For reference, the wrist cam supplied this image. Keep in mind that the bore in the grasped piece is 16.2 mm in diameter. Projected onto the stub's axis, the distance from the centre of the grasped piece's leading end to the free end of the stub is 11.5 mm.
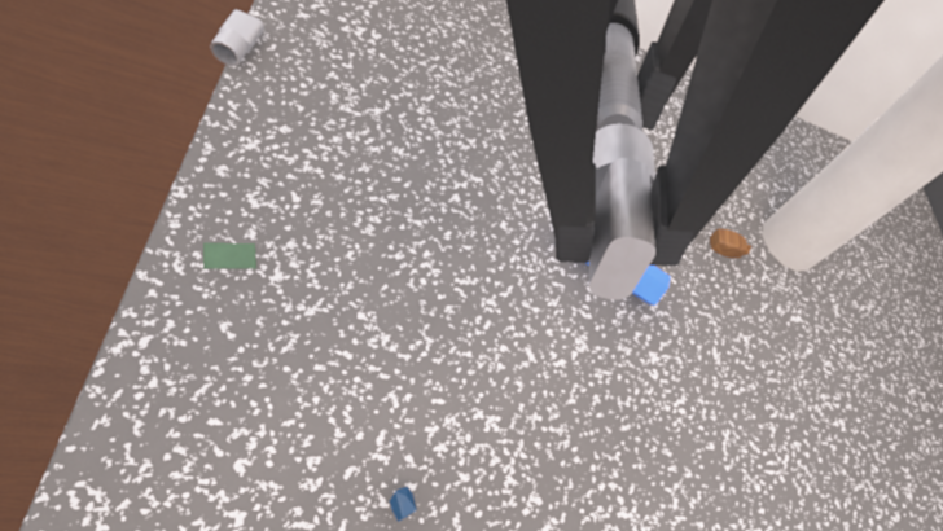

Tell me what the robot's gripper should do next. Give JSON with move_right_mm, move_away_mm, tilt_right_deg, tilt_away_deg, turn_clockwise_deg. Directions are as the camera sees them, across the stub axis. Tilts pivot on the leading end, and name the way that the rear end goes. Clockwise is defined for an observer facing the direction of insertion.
{"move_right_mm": 0.0, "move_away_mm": 0.0, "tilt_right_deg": 2, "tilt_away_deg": -2, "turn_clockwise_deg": 0}
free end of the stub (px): (617, 131)
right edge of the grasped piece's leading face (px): (653, 152)
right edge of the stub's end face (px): (636, 130)
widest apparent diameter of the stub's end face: 38 px
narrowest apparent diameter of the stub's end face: 34 px
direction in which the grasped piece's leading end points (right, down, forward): [0.02, -0.81, 0.58]
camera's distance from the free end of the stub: 17.3 cm
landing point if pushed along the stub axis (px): (617, 131)
